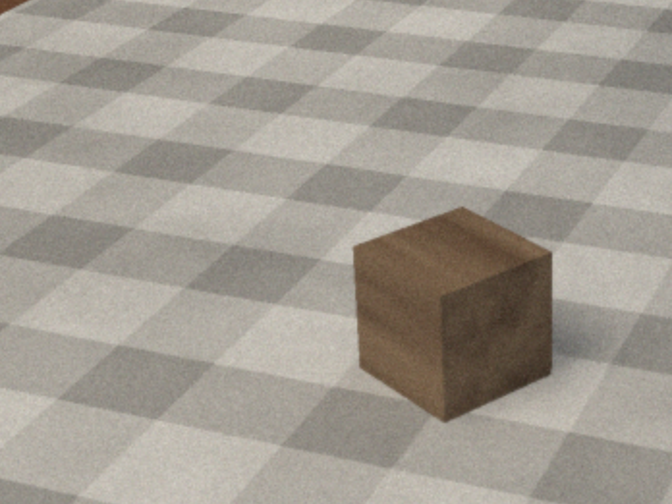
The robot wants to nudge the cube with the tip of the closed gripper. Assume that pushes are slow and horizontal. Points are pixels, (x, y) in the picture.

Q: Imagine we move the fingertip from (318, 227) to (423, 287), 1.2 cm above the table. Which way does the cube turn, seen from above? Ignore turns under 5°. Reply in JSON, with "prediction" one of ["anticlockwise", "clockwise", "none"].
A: {"prediction": "none"}

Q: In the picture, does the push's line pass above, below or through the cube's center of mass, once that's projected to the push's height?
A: Through it

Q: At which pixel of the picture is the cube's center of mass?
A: (453, 311)

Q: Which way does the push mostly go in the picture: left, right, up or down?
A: right
